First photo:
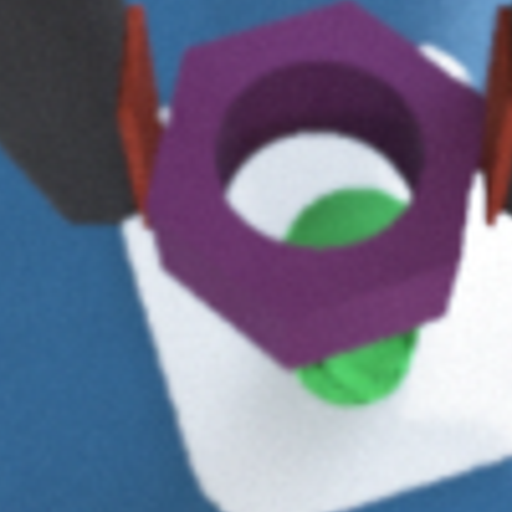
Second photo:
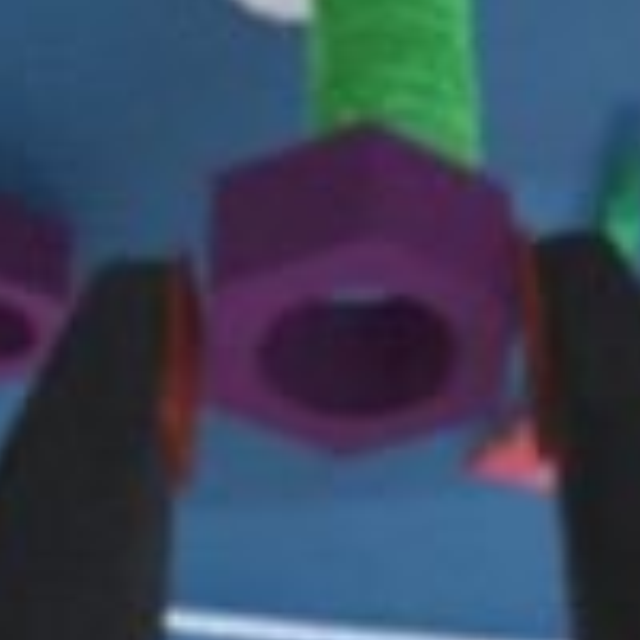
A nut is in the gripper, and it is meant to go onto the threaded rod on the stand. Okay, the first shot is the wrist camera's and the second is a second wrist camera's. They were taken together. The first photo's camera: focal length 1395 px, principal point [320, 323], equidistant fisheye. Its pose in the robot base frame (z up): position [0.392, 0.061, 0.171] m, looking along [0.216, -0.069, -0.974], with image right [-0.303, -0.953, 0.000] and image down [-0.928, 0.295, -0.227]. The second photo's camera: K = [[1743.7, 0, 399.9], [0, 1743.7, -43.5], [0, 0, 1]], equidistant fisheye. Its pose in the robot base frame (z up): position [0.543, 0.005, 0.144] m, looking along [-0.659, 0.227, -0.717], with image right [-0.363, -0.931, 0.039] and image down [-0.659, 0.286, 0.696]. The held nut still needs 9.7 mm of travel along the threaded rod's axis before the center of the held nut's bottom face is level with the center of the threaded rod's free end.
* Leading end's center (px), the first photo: [317, 218]
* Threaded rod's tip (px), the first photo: [359, 260]
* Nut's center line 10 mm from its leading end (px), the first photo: [319, 170]
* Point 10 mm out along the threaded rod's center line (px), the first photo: [362, 229]
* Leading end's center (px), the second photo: [354, 238]
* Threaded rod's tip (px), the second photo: [396, 158]
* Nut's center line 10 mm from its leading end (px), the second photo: [357, 324]
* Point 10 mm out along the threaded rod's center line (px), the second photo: [400, 245]
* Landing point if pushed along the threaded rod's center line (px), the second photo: [351, 153]
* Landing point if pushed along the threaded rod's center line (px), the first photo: [318, 249]
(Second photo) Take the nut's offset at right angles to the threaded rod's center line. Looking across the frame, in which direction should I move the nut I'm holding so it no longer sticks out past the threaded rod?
To the right.
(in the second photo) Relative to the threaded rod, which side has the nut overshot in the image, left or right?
Left
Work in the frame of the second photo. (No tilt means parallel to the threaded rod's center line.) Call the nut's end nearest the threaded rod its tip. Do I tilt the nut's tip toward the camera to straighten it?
Yes.
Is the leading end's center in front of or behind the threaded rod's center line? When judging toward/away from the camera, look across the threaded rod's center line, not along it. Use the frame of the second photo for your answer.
In front
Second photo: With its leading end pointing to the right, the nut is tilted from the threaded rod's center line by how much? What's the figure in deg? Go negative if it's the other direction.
0
